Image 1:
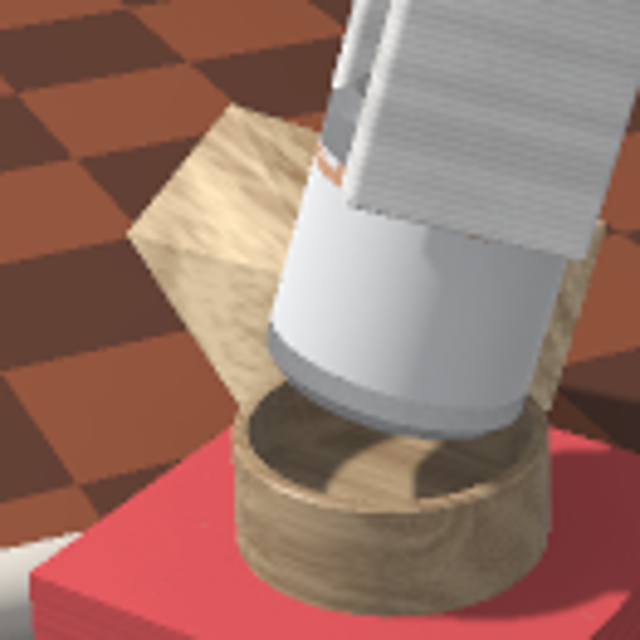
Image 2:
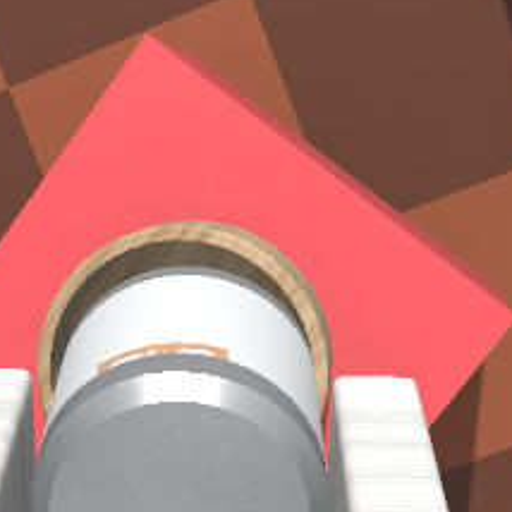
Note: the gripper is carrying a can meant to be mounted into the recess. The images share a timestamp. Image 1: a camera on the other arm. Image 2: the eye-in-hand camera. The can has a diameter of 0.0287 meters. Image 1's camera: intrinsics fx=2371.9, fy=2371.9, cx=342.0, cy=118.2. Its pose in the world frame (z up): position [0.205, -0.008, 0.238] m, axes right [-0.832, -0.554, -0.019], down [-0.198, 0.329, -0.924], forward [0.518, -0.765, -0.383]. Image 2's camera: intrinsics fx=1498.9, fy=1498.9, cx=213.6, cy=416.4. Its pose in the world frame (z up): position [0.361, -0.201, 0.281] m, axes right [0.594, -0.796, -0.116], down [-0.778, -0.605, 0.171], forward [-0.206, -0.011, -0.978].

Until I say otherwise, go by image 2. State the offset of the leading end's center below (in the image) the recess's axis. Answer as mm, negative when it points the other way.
0
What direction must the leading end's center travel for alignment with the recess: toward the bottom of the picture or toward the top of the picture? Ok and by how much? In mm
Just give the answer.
0 mm
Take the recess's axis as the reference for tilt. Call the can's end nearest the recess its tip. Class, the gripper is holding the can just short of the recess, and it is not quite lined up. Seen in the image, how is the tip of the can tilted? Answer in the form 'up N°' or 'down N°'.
up 16.1°
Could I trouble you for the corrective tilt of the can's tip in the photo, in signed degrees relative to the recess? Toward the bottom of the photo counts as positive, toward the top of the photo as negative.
+16.1°
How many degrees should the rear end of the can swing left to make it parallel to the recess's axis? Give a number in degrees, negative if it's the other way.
5.5
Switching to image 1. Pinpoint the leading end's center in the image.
(389, 387)
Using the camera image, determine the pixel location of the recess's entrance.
(390, 425)
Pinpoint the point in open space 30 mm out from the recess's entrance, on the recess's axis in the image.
(387, 171)
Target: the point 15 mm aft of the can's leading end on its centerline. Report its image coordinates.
(425, 260)
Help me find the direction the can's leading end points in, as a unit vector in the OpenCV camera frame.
[-0.25, 0.93, 0.27]
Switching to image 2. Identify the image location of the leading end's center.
(189, 378)
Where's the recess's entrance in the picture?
(180, 373)
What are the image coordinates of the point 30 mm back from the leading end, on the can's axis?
(179, 508)
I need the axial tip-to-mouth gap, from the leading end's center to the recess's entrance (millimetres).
4 mm
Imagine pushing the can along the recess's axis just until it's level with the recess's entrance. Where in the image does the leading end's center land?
(193, 373)
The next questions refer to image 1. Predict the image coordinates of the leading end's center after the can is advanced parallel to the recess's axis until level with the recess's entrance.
(389, 417)
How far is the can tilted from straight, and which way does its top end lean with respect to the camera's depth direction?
6.8 degrees, top end away from the camera
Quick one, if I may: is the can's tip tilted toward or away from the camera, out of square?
Toward
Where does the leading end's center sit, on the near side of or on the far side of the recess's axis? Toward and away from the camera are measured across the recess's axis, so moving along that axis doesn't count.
far side
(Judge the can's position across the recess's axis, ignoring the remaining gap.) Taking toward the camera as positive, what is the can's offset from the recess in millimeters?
-2 mm
